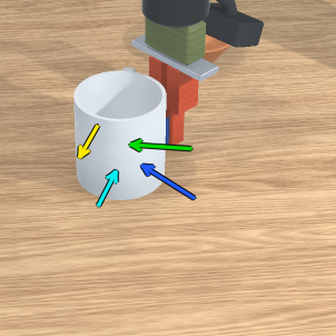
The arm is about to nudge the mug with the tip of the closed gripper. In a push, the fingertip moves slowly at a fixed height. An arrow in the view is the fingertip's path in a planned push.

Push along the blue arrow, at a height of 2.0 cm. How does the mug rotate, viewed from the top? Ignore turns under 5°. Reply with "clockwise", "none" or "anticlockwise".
none
